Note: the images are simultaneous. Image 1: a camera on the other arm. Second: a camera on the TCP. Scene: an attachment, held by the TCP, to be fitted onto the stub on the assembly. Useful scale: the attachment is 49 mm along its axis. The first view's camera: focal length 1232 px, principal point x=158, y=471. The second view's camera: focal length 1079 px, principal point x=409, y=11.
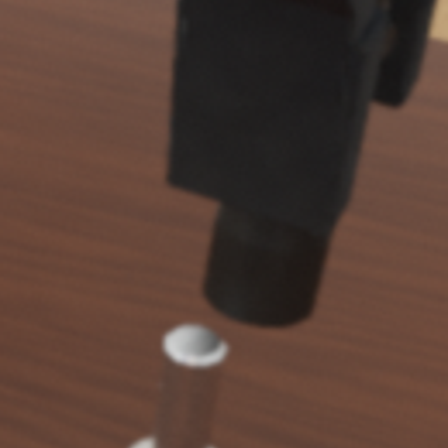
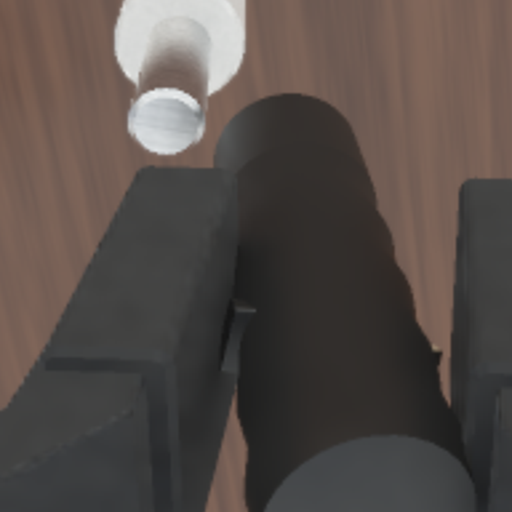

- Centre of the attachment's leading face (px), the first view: x=258, y=297
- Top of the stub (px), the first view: x=195, y=341
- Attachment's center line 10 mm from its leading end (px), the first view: x=272, y=230
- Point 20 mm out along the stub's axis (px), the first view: x=216, y=202
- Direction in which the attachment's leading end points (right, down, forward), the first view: [-0.13, 0.76, 0.64]
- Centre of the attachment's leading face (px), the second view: x=286, y=157
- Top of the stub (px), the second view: x=166, y=125
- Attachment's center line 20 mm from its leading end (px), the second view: x=311, y=266
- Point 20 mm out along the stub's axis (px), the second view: x=148, y=230
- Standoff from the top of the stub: 0.7 mm
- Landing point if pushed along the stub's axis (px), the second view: x=286, y=154
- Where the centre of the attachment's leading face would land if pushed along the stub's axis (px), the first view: x=257, y=302
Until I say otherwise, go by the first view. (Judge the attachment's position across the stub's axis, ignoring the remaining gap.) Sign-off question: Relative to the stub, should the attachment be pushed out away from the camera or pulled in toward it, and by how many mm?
In toward the camera, 10.5 mm
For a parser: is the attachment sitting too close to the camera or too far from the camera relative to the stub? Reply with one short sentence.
It is too far from the camera.
